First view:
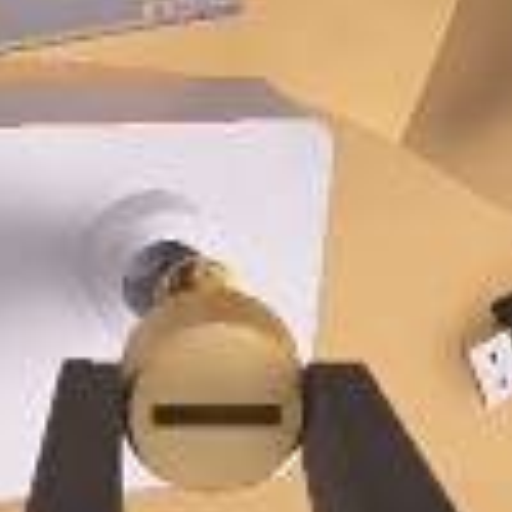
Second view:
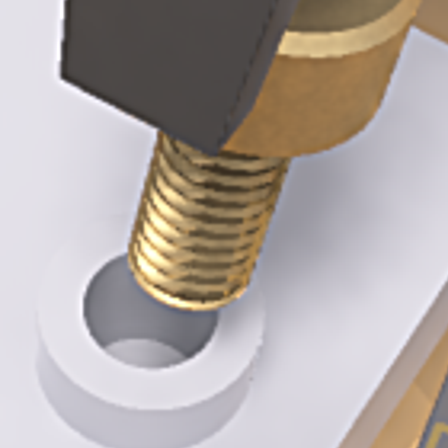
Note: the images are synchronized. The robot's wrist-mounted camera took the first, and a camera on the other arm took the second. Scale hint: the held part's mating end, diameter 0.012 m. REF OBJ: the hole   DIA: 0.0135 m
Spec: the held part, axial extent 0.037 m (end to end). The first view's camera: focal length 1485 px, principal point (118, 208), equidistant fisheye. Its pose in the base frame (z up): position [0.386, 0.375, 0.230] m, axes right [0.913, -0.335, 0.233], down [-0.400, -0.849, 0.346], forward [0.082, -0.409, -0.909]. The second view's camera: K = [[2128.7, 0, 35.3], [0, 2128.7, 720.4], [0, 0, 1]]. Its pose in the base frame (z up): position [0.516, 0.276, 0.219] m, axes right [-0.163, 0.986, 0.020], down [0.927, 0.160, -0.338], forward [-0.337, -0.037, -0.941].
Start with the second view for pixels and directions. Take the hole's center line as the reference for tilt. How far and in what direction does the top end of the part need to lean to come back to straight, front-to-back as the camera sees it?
12° toward the camera
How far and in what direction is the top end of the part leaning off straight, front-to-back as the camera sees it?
12° away from the camera
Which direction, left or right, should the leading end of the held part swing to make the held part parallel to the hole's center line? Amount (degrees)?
right, 6°
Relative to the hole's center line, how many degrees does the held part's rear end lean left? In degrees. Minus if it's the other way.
-6
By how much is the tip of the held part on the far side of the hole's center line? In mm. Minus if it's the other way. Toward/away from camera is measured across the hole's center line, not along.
-2.5
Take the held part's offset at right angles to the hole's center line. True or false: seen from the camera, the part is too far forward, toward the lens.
True
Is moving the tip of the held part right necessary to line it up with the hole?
no
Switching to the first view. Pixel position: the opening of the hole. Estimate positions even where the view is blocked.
(165, 282)
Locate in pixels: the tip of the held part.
(198, 293)
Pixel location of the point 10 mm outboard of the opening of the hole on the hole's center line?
(184, 310)
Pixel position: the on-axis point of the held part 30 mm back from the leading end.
(212, 389)
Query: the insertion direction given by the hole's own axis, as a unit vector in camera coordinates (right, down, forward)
[-0.23, -0.35, 0.91]
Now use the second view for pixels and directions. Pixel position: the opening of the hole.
(151, 308)
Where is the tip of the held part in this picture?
(188, 265)
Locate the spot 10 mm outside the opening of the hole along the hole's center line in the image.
(158, 253)
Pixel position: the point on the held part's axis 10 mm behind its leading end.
(211, 188)
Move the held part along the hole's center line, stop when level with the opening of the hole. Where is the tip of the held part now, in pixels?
(177, 334)
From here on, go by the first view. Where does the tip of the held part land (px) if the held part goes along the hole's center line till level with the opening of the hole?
(174, 259)
